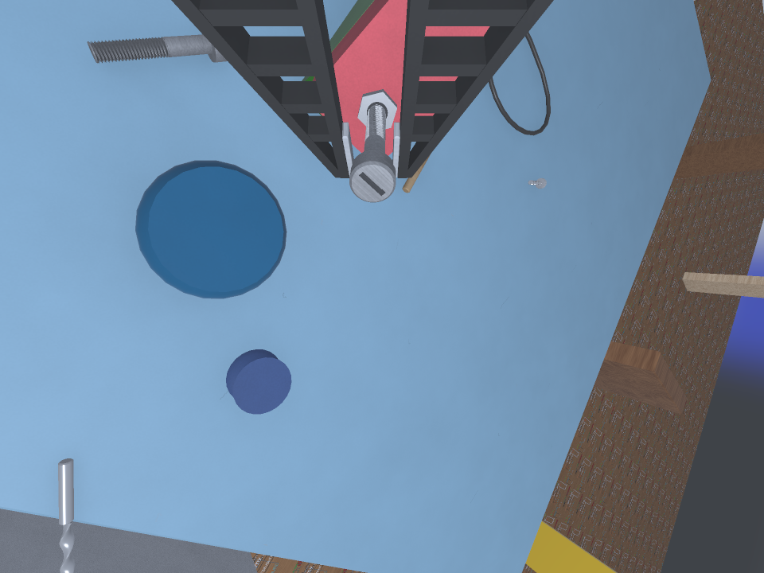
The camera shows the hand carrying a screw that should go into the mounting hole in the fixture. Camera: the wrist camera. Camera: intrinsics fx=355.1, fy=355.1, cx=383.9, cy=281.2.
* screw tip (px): (376, 113)
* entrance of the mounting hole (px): (377, 112)
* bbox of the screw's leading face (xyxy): [368, 104, 385, 122]
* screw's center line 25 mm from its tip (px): (375, 140)
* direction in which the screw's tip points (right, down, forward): [0.01, -0.73, 0.68]
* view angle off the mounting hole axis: 21.4°
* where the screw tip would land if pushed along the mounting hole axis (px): (376, 113)
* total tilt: 0.4°
